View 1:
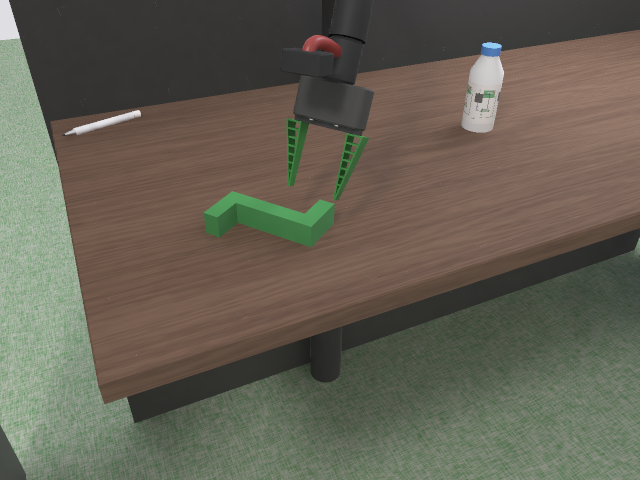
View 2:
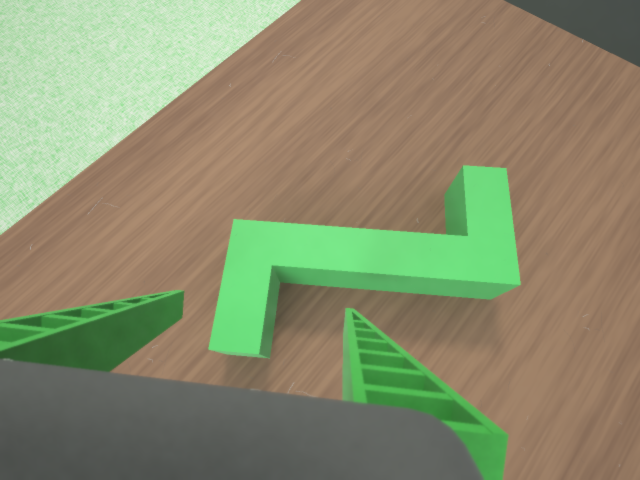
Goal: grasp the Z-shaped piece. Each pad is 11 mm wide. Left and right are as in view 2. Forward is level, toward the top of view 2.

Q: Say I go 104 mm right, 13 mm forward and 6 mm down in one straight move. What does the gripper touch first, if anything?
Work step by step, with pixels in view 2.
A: Path of the gripper's tip: (262, 312) to (528, 283)
Height above the table: 46 mm to 40 mm
Nothing is in the way.
Answer: Nothing
